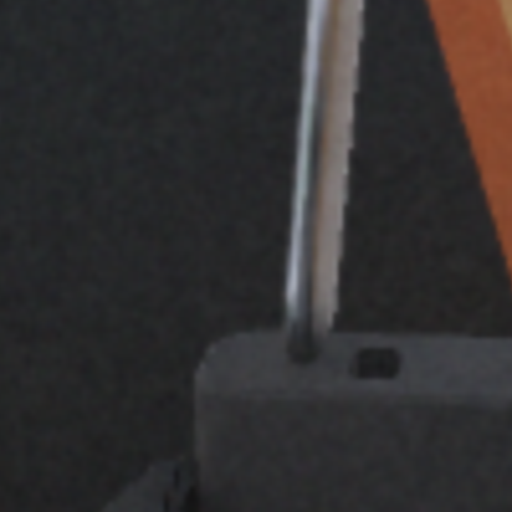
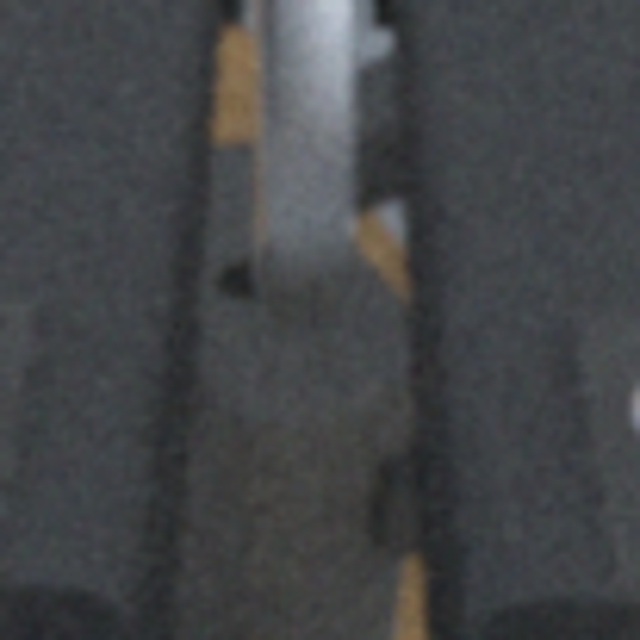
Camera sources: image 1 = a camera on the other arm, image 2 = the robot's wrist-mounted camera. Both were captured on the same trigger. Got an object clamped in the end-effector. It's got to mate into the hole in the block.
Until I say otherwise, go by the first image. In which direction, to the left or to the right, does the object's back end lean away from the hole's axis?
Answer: right
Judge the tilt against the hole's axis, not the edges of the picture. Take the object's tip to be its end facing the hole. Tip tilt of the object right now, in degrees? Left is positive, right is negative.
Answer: +5°
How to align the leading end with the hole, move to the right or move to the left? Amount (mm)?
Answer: right, 8.1 mm
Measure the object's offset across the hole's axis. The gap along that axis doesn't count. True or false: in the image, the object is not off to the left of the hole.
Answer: False
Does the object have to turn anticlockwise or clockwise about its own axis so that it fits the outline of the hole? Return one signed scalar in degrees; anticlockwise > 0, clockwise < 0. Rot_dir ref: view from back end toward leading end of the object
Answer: 15
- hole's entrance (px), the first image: [376, 363]
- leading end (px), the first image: [305, 358]
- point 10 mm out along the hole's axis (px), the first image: [377, 277]
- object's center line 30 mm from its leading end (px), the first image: [328, 90]
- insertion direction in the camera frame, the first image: [-0.01, 0.92, 0.38]
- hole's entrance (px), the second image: [267, 269]
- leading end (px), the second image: [303, 317]
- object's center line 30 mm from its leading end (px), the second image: [306, 89]
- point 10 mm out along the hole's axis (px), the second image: [271, 203]
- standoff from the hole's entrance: 0.3 mm
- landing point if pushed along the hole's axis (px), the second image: [303, 319]
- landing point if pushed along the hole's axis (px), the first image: [305, 360]
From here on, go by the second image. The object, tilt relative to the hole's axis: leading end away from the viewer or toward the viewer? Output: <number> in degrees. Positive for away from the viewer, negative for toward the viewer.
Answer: -4
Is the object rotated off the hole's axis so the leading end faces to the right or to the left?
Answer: right
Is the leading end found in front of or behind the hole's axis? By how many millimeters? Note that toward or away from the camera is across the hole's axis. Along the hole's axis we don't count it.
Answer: in front, 7.0 mm
